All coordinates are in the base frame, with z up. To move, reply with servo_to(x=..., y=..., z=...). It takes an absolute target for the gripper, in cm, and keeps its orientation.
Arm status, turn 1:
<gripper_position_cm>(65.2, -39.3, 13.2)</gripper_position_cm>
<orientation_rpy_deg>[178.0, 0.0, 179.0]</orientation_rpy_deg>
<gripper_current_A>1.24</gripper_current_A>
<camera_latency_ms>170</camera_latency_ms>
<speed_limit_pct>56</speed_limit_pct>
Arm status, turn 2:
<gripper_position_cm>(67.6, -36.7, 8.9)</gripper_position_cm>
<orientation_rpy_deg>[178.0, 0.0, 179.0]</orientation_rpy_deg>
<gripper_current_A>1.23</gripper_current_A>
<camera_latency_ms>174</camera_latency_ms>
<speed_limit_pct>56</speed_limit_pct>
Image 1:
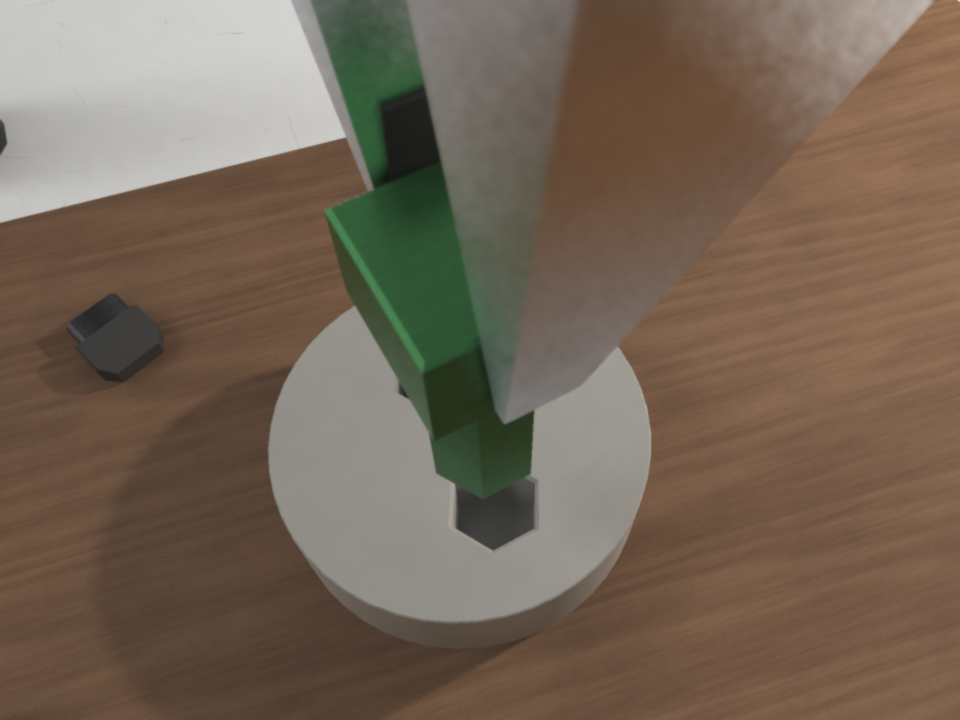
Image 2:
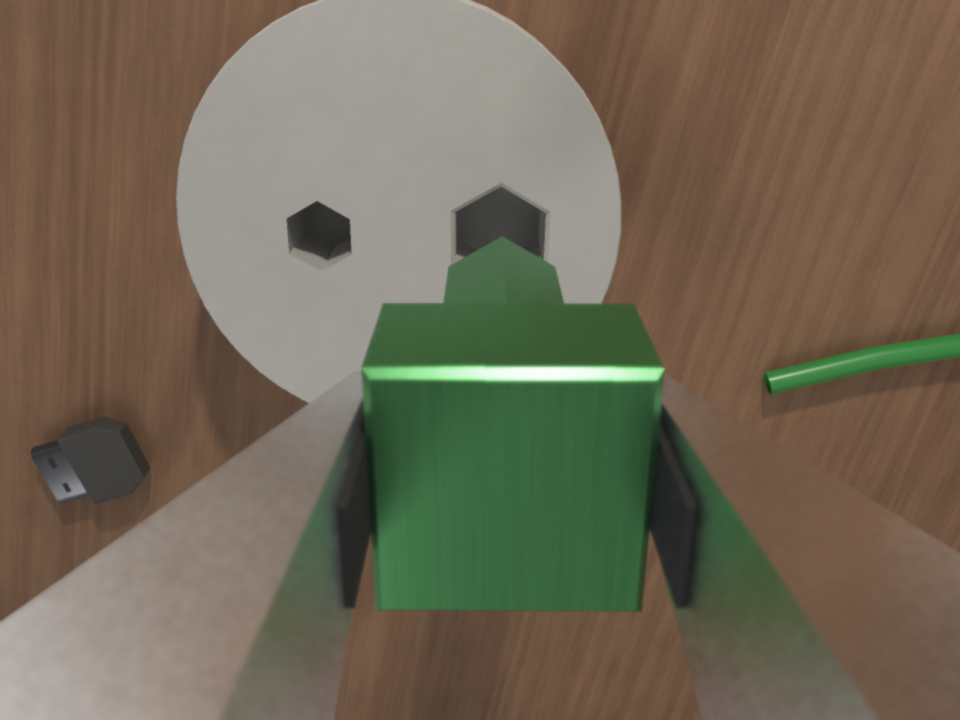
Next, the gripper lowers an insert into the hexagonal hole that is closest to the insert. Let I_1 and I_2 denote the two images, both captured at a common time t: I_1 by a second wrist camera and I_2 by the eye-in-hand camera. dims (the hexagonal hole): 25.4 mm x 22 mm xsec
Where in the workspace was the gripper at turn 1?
(65.2, -39.3, 13.2)
